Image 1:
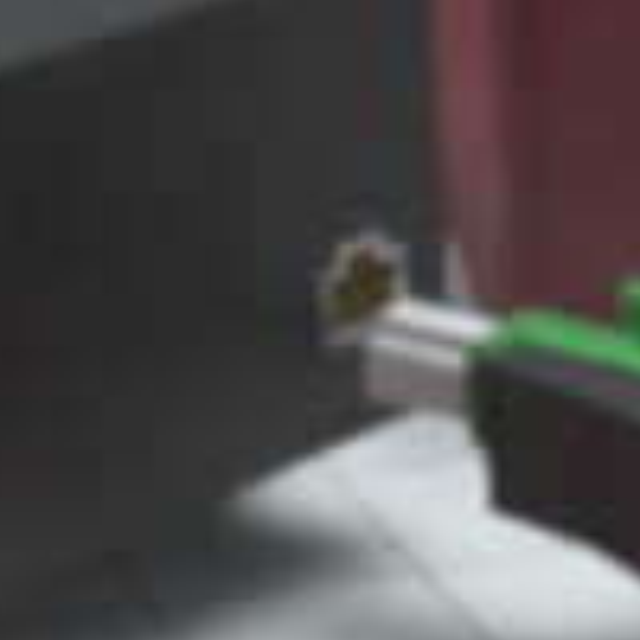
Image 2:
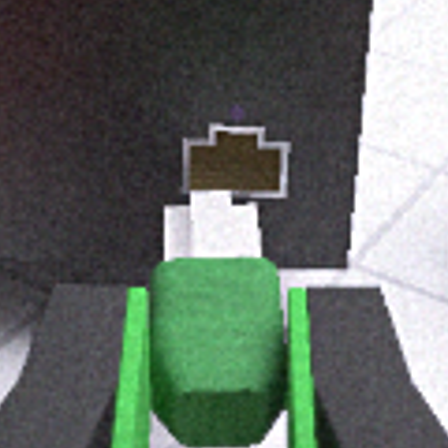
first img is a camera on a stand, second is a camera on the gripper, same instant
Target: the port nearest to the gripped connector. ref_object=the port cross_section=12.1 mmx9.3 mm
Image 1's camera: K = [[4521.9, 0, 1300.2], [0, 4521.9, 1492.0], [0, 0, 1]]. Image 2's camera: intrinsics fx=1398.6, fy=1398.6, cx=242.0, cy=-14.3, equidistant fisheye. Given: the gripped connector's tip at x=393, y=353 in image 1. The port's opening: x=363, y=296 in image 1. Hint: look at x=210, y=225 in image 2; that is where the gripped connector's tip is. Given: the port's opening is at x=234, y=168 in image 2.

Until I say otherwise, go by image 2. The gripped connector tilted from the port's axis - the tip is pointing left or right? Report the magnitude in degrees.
left, 3°

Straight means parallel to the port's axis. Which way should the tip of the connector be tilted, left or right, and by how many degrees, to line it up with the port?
Right, 3 degrees

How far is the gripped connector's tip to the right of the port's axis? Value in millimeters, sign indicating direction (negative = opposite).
-3.0

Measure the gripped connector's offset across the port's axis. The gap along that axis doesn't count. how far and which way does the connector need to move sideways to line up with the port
3.0 mm right

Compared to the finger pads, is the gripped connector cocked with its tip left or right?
left

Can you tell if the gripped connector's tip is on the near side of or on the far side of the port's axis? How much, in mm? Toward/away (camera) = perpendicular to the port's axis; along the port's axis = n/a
far side, 4.5 mm
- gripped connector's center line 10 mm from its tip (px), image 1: x=465, y=371
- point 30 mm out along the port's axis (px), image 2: x=233, y=314
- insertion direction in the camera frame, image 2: [0.00, -0.44, 0.90]
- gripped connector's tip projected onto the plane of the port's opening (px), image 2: x=211, y=196
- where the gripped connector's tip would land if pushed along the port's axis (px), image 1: x=349, y=341

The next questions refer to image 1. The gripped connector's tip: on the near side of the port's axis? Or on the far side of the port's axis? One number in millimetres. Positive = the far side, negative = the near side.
-0.8

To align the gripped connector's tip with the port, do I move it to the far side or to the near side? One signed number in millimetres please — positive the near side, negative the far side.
-0.8
